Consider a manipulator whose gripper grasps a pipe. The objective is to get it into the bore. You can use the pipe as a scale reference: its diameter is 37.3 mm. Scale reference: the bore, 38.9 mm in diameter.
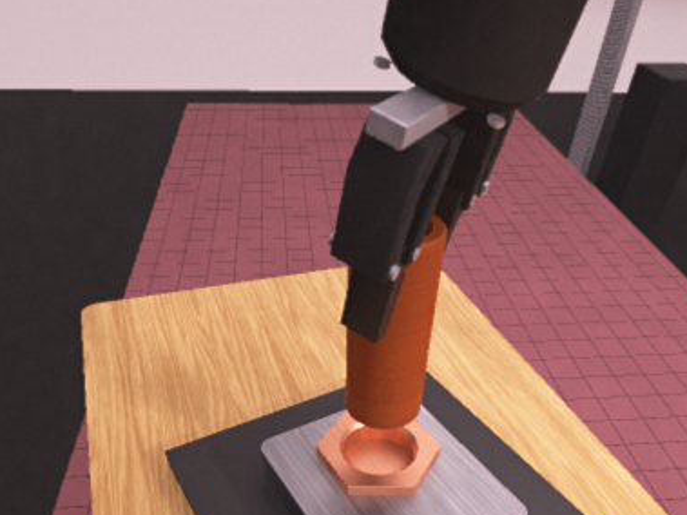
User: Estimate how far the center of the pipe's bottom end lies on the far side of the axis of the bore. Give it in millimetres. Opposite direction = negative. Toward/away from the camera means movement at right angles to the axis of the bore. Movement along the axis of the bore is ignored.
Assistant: 0

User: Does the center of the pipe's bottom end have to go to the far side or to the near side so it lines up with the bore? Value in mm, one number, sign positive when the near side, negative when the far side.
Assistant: 0

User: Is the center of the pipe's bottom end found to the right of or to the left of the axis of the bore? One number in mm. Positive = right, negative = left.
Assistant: 0

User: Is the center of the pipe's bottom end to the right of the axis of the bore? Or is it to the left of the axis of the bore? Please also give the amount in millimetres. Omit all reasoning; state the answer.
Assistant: 0 mm

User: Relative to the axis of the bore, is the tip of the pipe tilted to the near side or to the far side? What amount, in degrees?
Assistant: 0°

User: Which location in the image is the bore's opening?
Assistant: [378, 445]

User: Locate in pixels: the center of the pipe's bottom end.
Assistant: [382, 404]

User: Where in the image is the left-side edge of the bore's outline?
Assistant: [343, 442]

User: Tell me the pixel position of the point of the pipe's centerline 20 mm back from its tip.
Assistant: [385, 370]

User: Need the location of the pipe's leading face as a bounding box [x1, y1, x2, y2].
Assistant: [345, 380, 420, 429]

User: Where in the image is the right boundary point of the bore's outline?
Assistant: [414, 448]

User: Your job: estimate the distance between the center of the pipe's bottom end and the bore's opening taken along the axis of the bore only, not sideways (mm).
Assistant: 29

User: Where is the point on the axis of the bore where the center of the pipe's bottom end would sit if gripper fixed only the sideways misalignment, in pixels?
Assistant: [382, 403]

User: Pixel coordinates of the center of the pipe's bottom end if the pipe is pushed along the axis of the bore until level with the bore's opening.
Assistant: [379, 446]

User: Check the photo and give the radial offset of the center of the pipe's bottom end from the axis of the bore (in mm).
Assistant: 0
